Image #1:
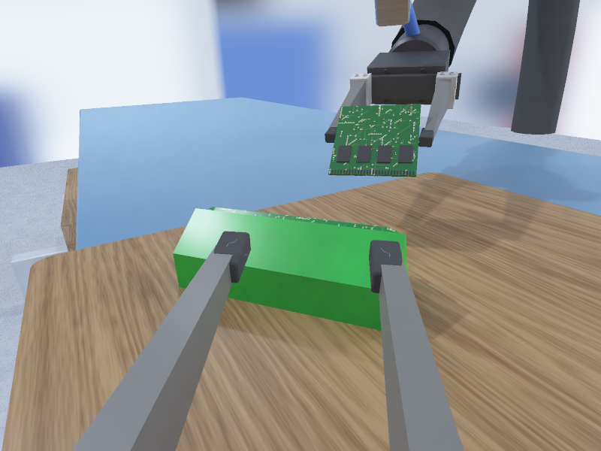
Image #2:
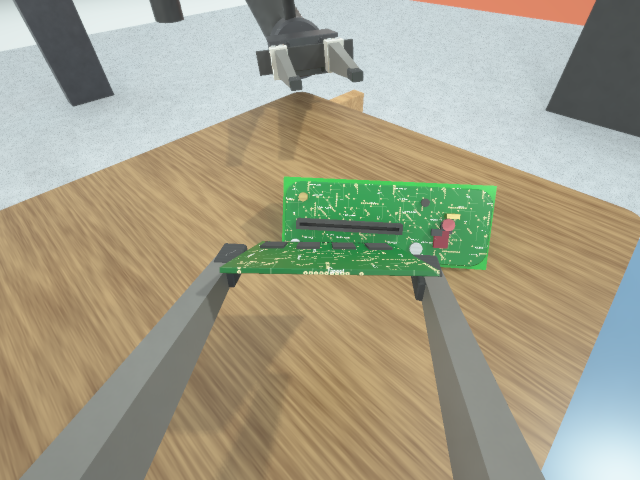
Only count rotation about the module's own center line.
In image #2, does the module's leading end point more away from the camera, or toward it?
away
